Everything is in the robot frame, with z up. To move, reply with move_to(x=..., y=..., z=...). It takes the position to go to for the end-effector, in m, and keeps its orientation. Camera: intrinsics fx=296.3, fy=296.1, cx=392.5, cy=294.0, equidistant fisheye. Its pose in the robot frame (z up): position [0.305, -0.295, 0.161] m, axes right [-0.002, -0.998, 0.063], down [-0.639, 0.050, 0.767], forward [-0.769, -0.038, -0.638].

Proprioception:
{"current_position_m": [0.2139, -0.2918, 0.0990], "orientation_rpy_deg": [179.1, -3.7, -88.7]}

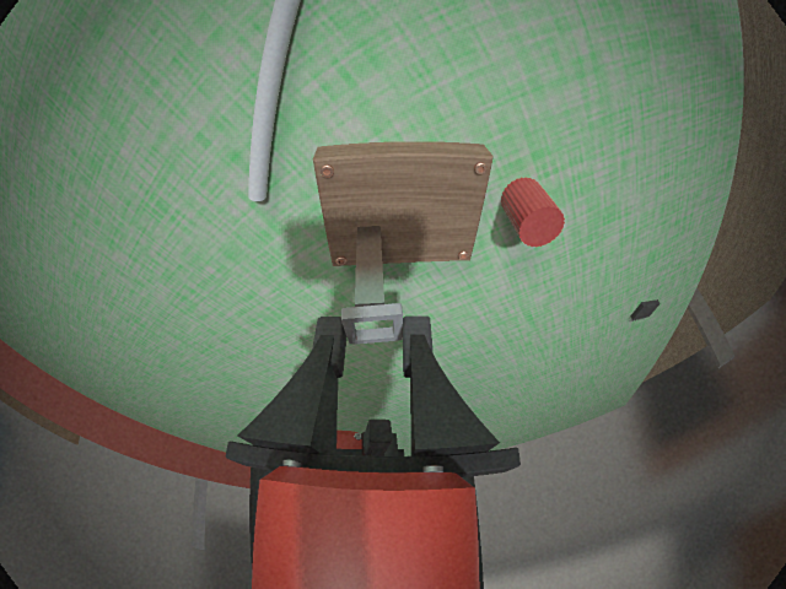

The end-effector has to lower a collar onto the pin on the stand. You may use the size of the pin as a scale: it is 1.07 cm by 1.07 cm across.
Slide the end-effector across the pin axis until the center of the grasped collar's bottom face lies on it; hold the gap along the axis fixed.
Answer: move_to(x=0.2150, y=-0.2909, z=0.0990)
